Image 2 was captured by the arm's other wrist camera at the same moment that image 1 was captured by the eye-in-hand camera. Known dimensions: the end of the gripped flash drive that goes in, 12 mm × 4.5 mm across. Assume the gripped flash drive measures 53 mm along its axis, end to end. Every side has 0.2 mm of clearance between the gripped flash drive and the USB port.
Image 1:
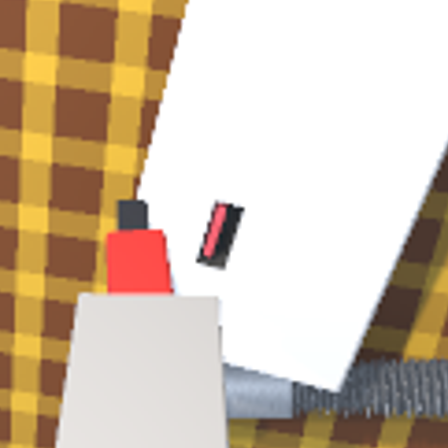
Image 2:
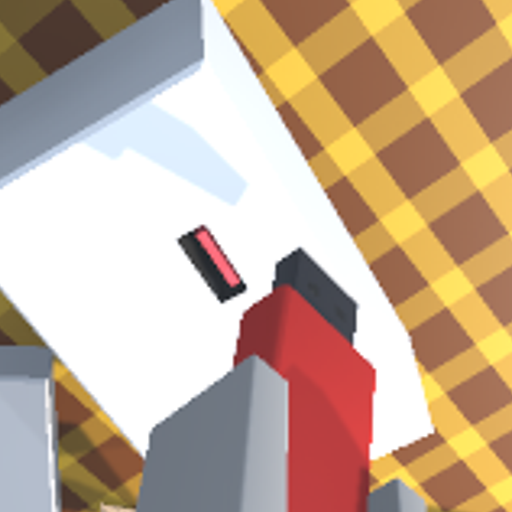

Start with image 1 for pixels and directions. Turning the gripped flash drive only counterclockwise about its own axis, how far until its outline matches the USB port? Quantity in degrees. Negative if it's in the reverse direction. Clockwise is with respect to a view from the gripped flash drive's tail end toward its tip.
-13
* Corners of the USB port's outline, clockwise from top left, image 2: [174, 239], [204, 223], [249, 289], [221, 304]
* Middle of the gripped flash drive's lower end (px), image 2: [317, 283]

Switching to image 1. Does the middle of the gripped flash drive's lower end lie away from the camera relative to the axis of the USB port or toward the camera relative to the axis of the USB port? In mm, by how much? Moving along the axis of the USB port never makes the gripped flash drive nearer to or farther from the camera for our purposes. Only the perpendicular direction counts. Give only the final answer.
5 mm toward

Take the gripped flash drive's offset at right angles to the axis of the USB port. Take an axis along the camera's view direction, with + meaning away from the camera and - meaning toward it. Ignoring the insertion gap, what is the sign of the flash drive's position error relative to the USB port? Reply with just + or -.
-
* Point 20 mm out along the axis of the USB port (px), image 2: [216, 345]
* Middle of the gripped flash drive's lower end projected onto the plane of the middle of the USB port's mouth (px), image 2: [310, 239]

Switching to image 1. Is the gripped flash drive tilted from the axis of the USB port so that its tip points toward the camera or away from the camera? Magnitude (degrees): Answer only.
1 degree toward

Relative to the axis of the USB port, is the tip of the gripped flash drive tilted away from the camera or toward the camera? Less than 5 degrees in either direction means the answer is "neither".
neither
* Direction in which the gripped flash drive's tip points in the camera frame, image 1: [-0.06, -0.56, 0.83]
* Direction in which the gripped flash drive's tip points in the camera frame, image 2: [0.09, -0.73, 0.67]
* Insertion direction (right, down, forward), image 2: [-0.07, -0.67, 0.74]
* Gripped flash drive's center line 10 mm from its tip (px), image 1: [135, 273]
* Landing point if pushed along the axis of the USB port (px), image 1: [141, 194]
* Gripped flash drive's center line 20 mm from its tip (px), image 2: [305, 383]
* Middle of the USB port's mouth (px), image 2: [213, 265]
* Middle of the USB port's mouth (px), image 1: [219, 235]
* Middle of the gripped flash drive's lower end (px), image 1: [131, 233]

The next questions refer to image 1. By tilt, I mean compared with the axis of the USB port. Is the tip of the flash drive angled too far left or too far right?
Too far left

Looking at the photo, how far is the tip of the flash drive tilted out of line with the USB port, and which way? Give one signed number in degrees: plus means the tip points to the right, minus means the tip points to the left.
-11°

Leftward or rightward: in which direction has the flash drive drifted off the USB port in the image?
Leftward

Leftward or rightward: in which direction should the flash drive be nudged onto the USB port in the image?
Rightward
